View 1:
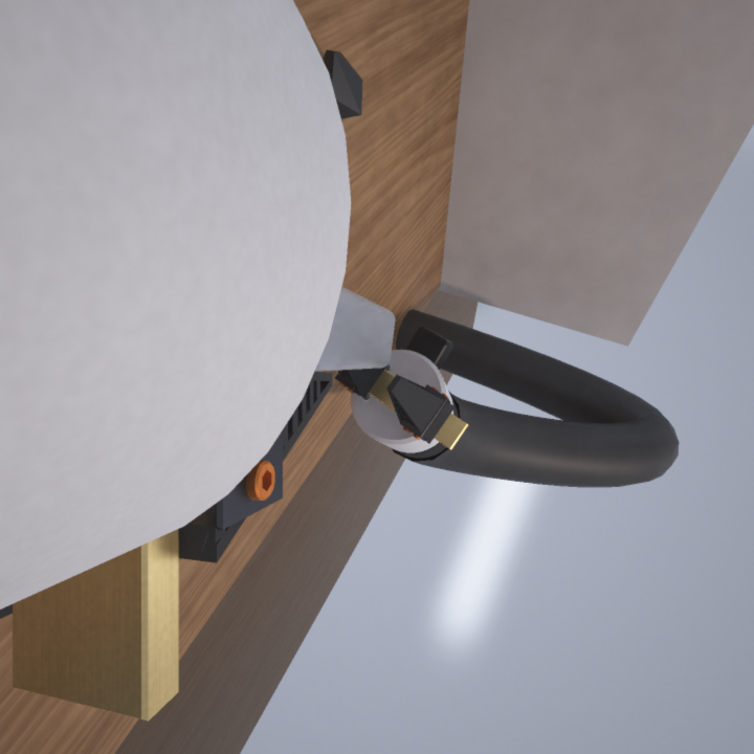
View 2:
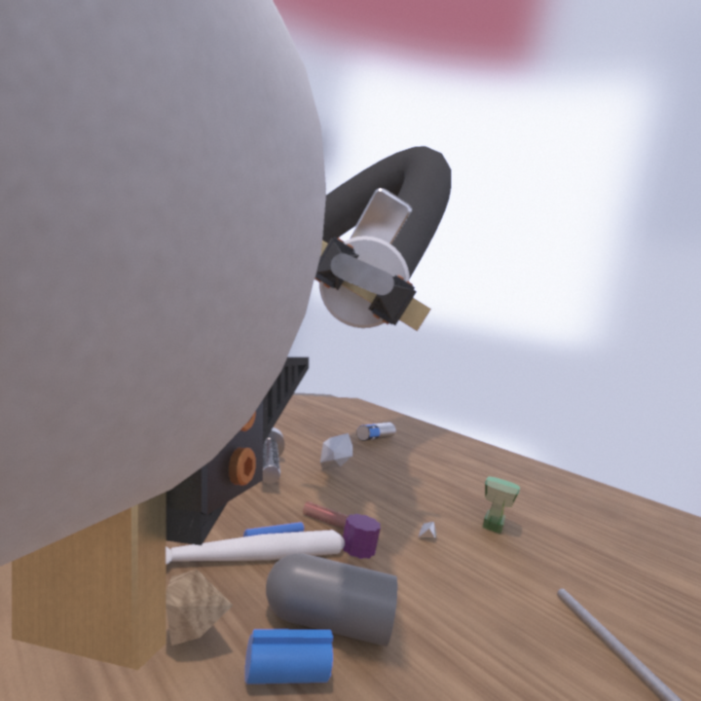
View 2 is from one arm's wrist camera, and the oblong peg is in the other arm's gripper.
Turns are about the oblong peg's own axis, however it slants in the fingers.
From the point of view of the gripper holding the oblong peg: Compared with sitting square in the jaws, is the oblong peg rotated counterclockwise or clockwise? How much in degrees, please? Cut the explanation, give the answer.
Clockwise, 8°
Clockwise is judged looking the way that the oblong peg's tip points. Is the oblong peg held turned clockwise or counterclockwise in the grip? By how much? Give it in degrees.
Clockwise, 8°
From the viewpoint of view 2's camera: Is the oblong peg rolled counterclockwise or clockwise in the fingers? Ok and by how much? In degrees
Counterclockwise, 8°
